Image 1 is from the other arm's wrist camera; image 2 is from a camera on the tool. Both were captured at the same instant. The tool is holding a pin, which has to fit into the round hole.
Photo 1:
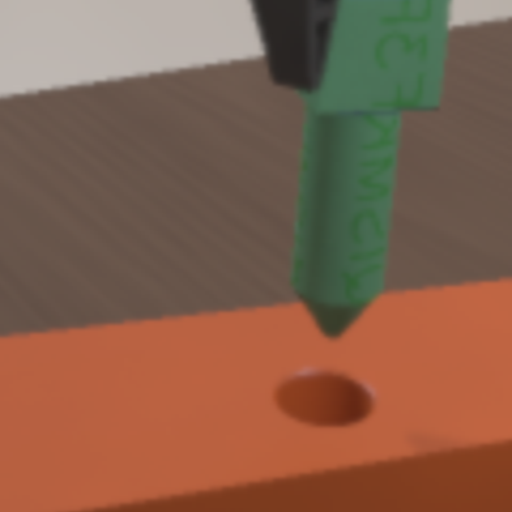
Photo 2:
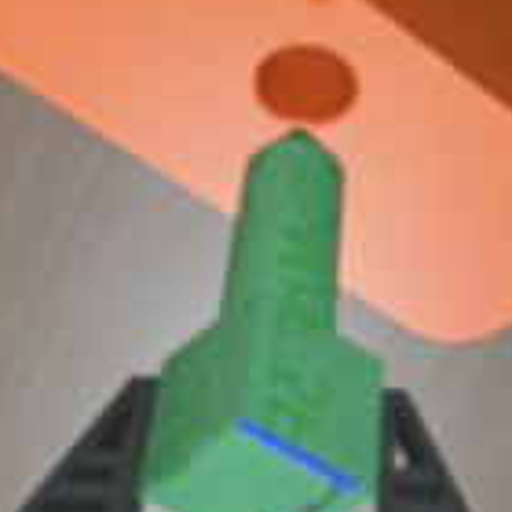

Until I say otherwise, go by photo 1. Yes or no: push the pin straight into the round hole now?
Yes. It's lined up and straight, so push it straight in.
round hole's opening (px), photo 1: x=325, y=396
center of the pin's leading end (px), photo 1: x=332, y=333
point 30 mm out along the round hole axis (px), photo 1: x=345, y=184
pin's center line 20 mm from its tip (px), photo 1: x=345, y=189
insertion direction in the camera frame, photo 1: [-0.10, 0.97, 0.24]
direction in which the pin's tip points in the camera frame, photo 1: [-0.10, 0.97, 0.24]
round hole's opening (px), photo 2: x=306, y=87
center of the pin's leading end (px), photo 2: x=300, y=134
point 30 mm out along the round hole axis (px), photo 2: x=284, y=264
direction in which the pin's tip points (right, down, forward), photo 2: [0.04, -0.60, 0.80]
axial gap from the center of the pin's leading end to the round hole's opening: 9.3 mm
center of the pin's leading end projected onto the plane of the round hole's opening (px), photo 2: x=306, y=86
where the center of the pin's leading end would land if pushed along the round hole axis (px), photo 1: x=326, y=397
